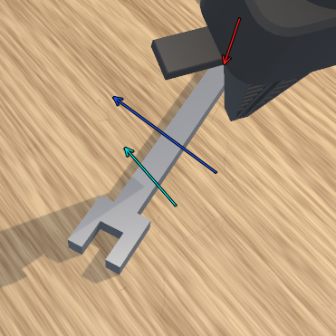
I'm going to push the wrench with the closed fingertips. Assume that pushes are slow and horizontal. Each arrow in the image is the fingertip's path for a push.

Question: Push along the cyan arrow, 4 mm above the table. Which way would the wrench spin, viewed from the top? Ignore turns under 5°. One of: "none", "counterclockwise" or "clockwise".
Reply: clockwise
